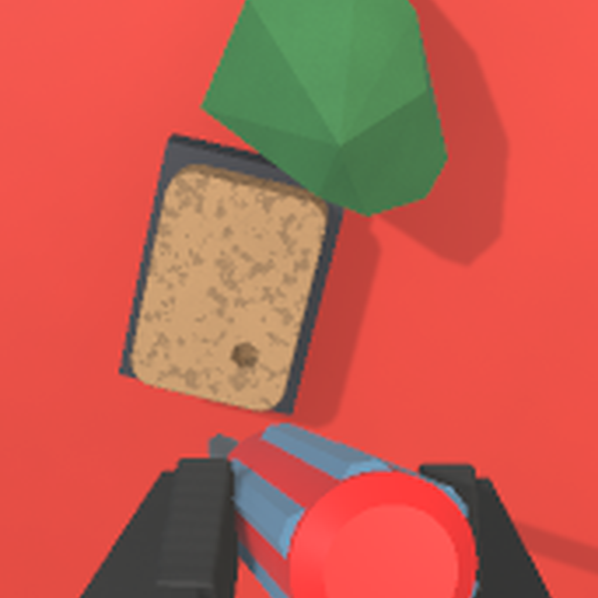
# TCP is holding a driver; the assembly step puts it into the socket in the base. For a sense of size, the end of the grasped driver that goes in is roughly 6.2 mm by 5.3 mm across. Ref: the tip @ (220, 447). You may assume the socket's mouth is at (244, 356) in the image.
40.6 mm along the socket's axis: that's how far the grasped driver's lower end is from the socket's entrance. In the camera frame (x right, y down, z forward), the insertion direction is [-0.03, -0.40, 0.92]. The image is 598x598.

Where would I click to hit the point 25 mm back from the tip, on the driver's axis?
(234, 458)
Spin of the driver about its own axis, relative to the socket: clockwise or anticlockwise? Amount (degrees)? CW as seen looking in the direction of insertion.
Hard to tell from this view: somewhere between 7 degrees anticlockwise and 41 degrees anticlockwise. A closer look or another angle would help.
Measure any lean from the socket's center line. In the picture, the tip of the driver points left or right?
left
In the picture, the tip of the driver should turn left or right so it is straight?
right
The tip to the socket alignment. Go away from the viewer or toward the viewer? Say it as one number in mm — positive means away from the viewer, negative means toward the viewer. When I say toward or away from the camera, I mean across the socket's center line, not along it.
-5.8
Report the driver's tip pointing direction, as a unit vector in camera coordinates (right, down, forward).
[-0.26, -0.08, 0.96]
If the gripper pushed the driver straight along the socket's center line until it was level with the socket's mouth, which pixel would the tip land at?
(239, 378)
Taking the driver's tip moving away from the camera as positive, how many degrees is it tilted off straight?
22°
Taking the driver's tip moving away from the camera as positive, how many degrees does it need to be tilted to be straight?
-22°
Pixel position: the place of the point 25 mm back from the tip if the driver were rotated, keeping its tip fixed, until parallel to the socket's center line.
(205, 498)
